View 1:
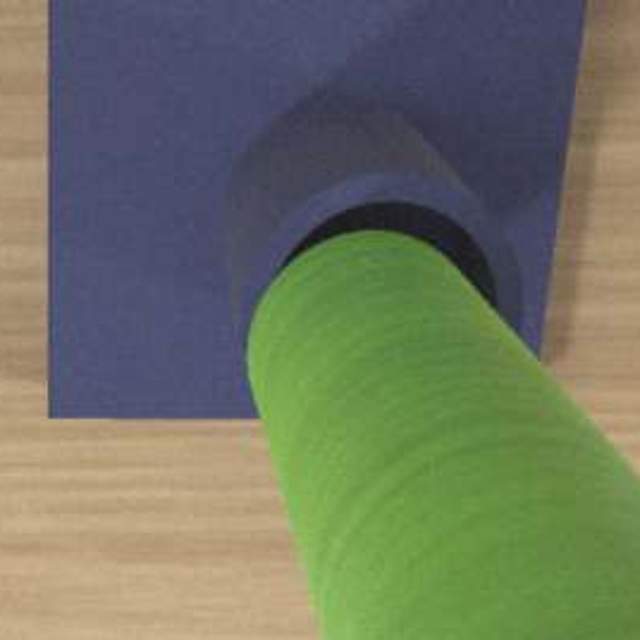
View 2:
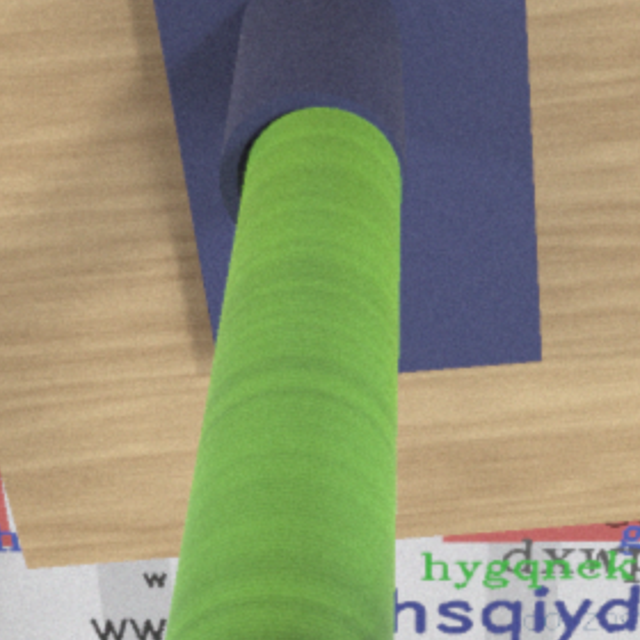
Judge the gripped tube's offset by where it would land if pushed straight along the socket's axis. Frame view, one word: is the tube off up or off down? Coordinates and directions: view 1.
down

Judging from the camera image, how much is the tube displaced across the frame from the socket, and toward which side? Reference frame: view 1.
1.5 mm toward the left

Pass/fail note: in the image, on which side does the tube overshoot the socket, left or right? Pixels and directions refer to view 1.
Left

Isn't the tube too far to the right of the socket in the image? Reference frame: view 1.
No
